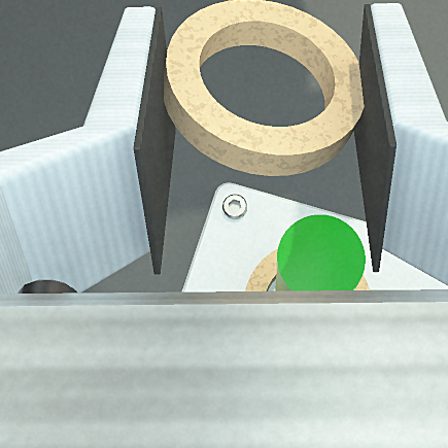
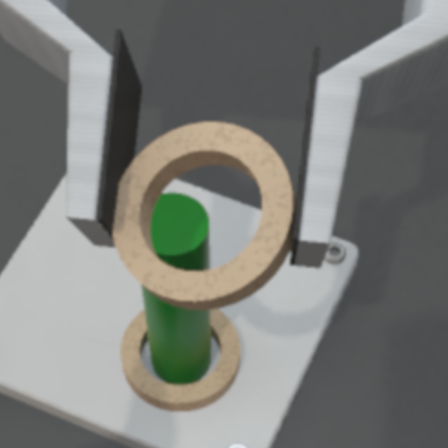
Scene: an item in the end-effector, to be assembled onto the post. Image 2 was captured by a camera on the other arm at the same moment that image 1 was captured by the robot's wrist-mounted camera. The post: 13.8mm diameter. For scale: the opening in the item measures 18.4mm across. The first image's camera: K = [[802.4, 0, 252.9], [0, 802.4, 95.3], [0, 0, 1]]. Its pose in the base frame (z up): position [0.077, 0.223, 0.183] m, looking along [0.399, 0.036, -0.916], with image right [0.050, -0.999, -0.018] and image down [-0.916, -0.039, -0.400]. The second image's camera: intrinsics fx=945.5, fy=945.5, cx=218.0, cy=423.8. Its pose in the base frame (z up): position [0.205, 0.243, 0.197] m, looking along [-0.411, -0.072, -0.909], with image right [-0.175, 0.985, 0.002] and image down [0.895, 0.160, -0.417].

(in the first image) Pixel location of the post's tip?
[321, 257]

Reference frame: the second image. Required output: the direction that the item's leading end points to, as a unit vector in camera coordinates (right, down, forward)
[0.25, 0.17, 0.95]

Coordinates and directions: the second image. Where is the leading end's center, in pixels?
[208, 222]

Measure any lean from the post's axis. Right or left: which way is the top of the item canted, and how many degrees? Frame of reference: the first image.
Right, 11 degrees

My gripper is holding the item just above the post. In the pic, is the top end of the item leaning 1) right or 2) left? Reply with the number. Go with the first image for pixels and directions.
1

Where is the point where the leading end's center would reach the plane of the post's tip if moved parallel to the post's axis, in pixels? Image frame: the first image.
[261, 154]

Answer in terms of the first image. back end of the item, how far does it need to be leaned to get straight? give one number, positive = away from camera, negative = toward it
-18°

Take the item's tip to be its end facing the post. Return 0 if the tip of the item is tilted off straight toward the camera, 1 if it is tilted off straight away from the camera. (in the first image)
0

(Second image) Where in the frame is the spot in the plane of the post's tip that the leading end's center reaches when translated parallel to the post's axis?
[209, 309]

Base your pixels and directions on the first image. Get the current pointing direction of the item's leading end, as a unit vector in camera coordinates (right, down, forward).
[-0.20, 0.63, 0.75]

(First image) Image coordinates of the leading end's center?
[260, 94]

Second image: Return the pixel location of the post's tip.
[171, 223]

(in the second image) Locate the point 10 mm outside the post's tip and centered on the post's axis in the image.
[168, 187]

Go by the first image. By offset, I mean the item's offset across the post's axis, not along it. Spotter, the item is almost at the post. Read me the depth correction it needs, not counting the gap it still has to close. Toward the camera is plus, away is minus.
+16.0 mm

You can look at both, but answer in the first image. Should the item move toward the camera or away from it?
toward

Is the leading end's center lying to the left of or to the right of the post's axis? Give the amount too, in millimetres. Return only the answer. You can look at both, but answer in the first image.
11.0 mm left

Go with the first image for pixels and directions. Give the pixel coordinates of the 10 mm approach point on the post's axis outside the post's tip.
[325, 242]

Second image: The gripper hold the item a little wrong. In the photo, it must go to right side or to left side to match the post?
Left side

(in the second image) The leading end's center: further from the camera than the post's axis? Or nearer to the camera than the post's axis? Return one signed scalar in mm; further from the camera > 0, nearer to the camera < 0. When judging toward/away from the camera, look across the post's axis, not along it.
-18.5

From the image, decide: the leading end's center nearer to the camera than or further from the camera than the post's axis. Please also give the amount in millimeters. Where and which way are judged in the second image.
18.5 mm nearer
